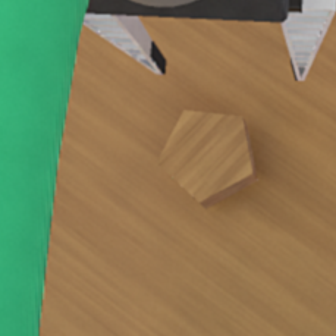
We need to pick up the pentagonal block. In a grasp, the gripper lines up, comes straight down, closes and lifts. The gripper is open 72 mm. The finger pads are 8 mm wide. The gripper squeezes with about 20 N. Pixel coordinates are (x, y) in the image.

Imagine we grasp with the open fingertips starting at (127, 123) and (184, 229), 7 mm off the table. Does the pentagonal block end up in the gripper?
No.
